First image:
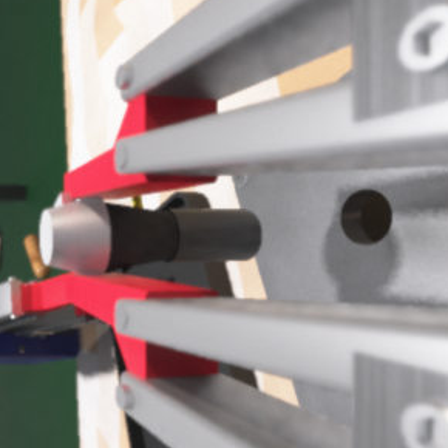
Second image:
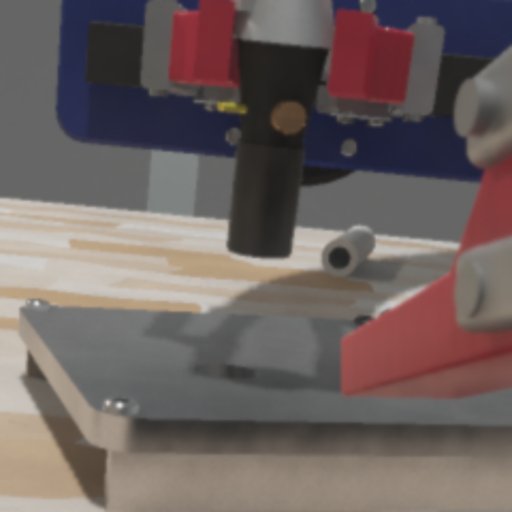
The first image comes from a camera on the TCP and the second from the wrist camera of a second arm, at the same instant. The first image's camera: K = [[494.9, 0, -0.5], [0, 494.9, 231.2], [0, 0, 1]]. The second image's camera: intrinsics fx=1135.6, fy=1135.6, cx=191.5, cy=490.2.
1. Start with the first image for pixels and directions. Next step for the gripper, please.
Swing the held piece's back end 4° towards the camera, pivoting on its leading end. Shift the held piece 4.8 mm up in the image and 9.4 mm towards the camera. Then slide it straight in.
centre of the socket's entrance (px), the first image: (365, 217)
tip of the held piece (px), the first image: (245, 234)
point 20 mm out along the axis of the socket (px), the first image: (300, 216)
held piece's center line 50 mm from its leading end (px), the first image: (67, 237)
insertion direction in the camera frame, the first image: [0.98, 0.00, 0.21]
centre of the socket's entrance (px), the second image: (227, 371)
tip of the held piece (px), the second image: (258, 252)
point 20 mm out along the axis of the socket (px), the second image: (236, 284)
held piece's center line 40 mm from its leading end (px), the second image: (282, 55)
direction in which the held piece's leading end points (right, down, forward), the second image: [-0.10, 0.92, 0.38]
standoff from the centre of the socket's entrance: 28.7 mm
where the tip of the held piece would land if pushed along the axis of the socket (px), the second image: (244, 382)
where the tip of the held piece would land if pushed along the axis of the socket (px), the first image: (334, 234)
